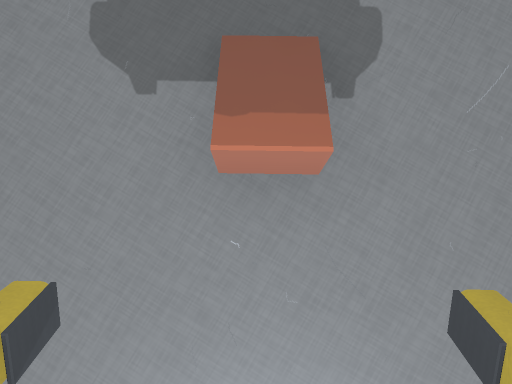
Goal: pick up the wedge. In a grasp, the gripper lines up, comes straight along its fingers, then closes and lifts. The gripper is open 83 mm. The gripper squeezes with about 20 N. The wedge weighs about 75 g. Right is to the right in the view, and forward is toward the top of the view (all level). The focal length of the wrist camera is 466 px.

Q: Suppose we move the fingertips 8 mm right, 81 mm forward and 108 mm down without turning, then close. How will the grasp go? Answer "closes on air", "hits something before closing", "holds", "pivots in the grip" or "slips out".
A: holds

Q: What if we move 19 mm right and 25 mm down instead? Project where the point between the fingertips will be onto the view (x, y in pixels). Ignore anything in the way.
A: (327, 300)

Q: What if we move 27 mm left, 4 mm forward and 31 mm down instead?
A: (157, 283)

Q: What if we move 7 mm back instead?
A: (254, 341)

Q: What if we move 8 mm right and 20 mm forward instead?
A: (290, 213)

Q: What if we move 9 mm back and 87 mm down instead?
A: (254, 315)

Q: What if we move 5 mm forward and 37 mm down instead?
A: (254, 279)

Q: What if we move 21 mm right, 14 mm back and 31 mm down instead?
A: (332, 353)
